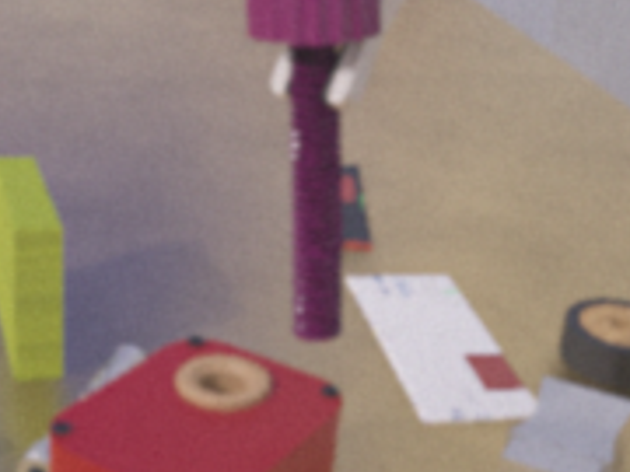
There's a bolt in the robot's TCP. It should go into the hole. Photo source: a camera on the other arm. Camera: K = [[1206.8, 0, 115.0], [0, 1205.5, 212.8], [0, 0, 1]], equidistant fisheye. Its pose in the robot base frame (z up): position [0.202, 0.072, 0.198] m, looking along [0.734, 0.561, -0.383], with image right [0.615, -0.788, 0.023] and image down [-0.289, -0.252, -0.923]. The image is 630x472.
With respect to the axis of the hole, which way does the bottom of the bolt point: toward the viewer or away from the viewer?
toward

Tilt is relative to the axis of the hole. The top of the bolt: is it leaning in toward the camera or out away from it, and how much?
Out away from the camera, 4 degrees

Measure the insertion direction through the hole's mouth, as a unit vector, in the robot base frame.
[0.00, 0.00, -1.00]

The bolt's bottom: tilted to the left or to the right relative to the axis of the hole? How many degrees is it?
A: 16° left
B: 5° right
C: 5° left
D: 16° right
B

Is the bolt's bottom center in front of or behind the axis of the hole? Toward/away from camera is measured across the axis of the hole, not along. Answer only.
in front

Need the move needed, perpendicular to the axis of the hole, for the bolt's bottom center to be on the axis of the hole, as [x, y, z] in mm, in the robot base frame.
[-5.7, 20.8, 0.0]

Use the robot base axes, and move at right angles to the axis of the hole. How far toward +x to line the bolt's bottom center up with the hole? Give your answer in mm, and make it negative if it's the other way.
-5.7

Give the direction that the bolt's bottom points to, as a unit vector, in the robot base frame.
[-0.01, -0.12, -0.99]

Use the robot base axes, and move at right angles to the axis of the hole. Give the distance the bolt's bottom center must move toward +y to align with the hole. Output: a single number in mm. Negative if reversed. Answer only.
20.8
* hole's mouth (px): (223, 377)
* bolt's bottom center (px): (317, 333)
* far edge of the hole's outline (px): (225, 365)
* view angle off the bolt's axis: 66°
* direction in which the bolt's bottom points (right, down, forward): [0.06, 0.95, 0.30]
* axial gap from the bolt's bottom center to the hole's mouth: 16.8 mm
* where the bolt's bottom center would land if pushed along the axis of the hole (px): (310, 395)
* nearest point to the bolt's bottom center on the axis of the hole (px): (228, 315)
